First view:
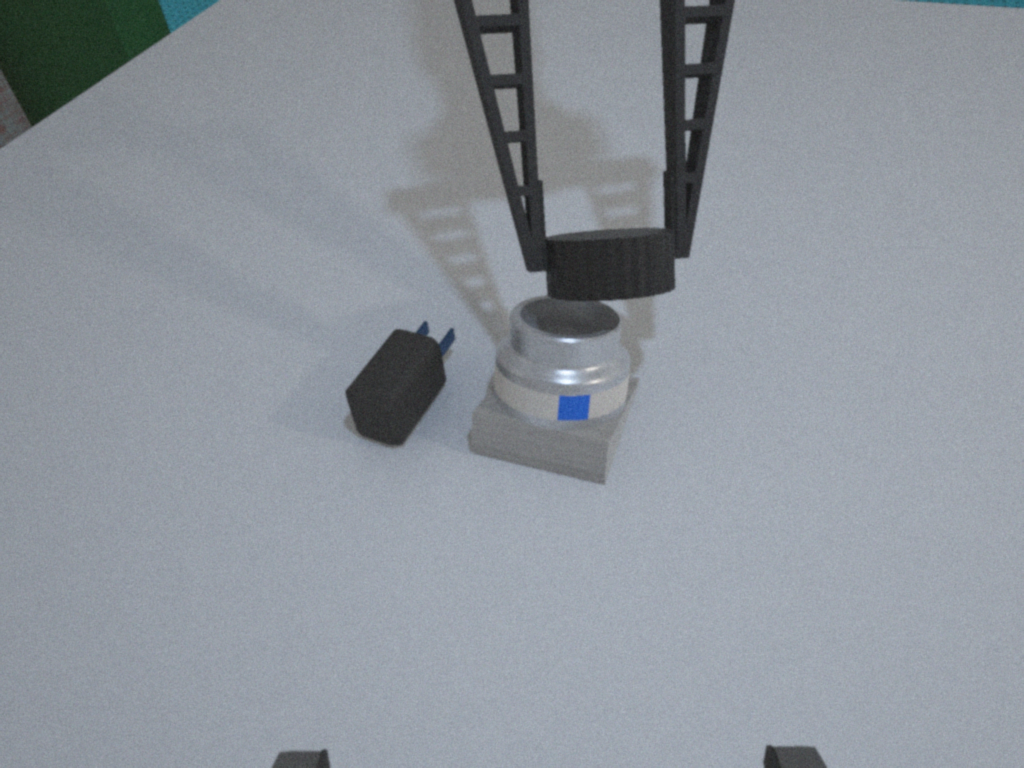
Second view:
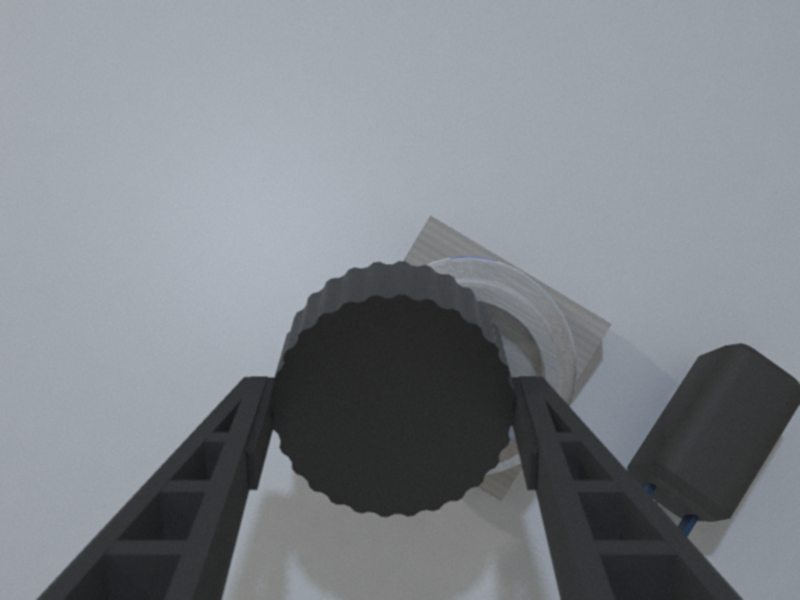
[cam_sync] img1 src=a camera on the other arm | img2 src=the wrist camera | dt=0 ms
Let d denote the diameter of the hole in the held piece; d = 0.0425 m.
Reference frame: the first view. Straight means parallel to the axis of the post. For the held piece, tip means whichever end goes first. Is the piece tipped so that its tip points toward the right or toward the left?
Its tip points toward the right.
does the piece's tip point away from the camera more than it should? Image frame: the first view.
no
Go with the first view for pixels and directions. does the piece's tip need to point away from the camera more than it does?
yes
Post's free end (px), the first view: [565, 315]
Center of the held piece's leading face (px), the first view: [610, 291]
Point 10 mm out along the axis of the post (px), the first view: [567, 290]
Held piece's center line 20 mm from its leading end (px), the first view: [608, 235]
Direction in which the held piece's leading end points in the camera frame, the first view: [0.07, 0.97, 0.25]
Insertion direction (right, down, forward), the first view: [-0.04, 0.87, 0.48]
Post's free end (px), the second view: [466, 378]
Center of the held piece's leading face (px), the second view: [393, 367]
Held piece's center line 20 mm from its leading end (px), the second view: [393, 408]
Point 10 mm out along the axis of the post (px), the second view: [466, 385]
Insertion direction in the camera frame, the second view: [0.06, -0.07, 1.00]
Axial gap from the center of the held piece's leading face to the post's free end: 10.7 mm
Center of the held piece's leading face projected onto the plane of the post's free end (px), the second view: [397, 360]
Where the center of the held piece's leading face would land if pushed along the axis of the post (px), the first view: [607, 317]
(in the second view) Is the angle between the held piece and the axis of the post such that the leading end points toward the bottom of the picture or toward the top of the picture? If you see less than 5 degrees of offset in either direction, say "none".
Up
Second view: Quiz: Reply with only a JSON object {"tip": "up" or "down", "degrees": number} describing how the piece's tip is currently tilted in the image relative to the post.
{"tip": "up", "degrees": 15.6}
